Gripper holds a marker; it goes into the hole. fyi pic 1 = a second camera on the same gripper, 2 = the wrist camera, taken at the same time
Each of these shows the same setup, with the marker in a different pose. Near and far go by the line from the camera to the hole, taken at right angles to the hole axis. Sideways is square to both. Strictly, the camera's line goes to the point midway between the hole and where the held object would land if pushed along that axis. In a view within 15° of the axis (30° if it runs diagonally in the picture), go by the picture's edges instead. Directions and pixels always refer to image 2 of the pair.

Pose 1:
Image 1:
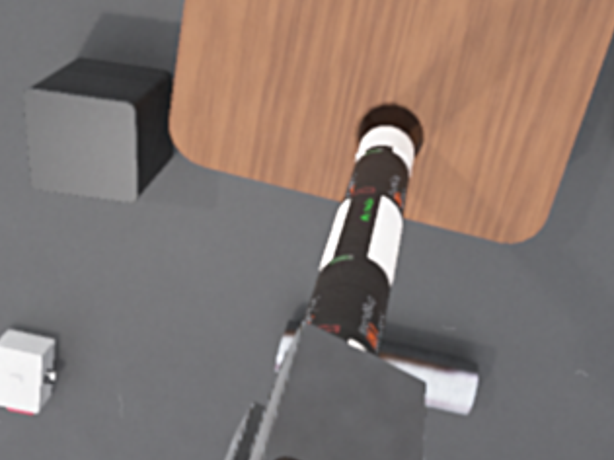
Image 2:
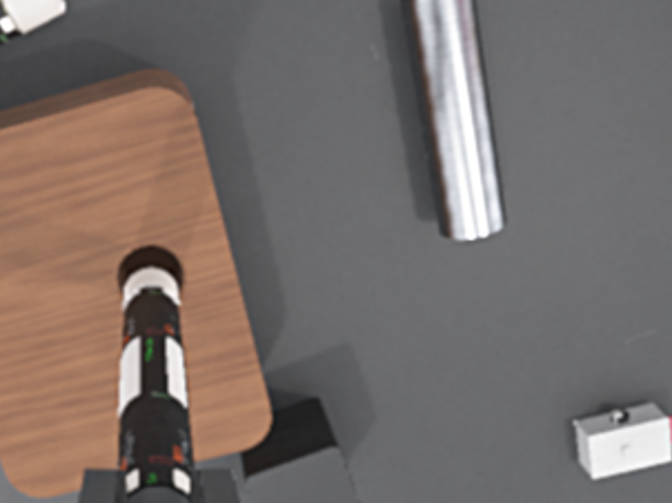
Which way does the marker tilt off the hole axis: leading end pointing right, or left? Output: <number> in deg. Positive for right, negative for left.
0
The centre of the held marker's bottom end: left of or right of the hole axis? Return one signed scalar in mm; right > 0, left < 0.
0.0
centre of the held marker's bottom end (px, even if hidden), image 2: (150, 292)
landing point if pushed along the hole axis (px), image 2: (150, 278)

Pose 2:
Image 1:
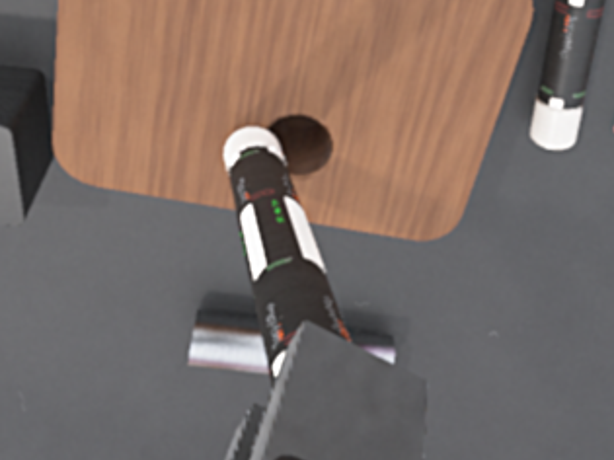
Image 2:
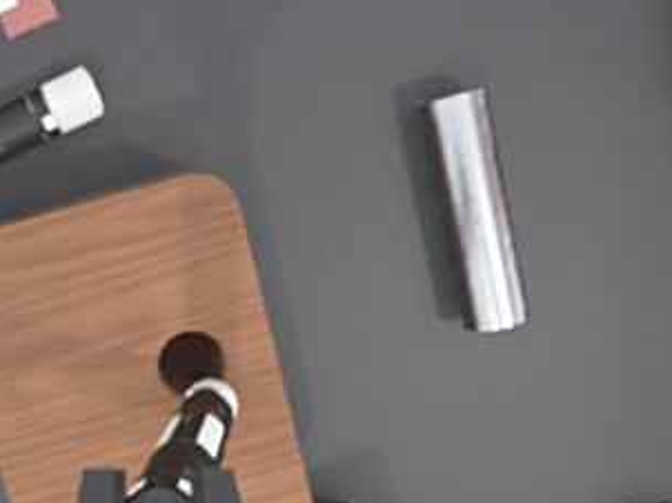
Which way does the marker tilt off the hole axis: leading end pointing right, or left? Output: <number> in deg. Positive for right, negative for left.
9
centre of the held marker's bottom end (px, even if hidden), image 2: (210, 404)
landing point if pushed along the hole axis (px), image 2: (209, 401)
